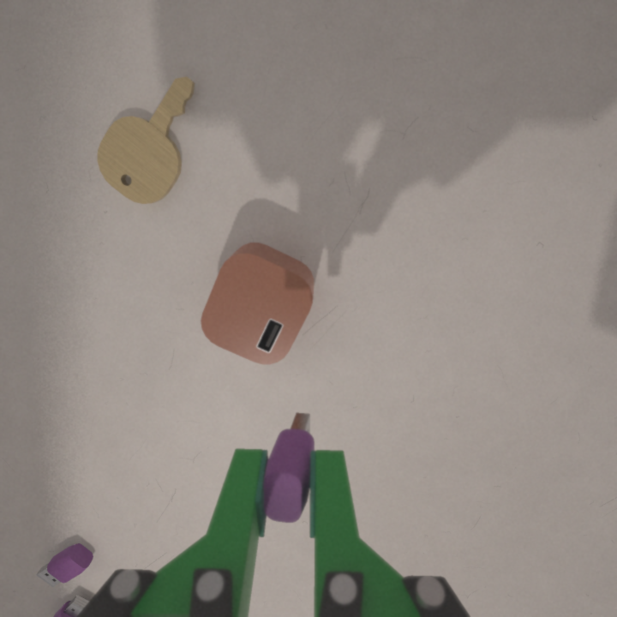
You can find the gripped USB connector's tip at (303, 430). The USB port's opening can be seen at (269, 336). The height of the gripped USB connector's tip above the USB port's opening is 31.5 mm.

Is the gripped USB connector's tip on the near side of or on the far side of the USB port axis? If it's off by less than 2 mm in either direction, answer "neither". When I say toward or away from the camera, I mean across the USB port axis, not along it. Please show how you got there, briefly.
Tip at (303, 430), USB port at (269, 336)
Gap along the axis ≈ 31.5 mm
Pushed straight in, it lands at (307, 377)
Its miss has a component of 34.6 px to the far side
Scale that way ≈ 2.35 px/mm
Offset = 34.6 / 2.35 = 14.7 mm
Answer: Far side

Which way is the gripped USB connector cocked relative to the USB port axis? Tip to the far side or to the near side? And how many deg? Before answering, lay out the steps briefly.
Tip at (303, 430)
30 mm back along its center line: (282, 497)
If it were straight, that would be at (296, 512)
The difference has a component of 11.3 px to the near side
At about 3.24 px/mm, that's 11.3 / 3.24 = 3.5 mm
Its back end leans asin(3.5 / 30) = 7° that way, so its tip points to the far side
Answer: Far side, 7°

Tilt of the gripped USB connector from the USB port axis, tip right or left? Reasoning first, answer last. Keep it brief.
Tip at (303, 430)
30 mm back along its center line: (282, 497)
If it were straight, that would be at (296, 512)
The difference has a component of 16.7 px left
At about 4.26 px/mm, that's 16.7 / 4.26 = 3.9 mm
Its back end leans asin(3.9 / 30) = 7° that way, so its tip points right
Answer: Right

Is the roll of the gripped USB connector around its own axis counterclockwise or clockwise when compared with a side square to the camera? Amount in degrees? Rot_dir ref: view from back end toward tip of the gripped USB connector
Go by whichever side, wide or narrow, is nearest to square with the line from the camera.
Counterclockwise, 15°

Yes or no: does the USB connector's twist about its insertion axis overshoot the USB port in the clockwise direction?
No

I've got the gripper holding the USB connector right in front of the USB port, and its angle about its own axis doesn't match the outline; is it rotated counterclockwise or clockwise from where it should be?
It's rotated 26° counterclockwise from where it should be.

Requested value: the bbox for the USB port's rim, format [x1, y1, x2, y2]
[256, 319, 282, 352]

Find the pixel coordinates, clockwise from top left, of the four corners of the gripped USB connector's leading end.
(295, 412), (310, 413), (310, 448), (295, 447)

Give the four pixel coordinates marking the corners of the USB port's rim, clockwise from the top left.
(270, 319), (282, 324), (269, 352), (256, 347)

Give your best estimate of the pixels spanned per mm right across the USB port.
2.7

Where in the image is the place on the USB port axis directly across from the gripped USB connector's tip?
(255, 380)
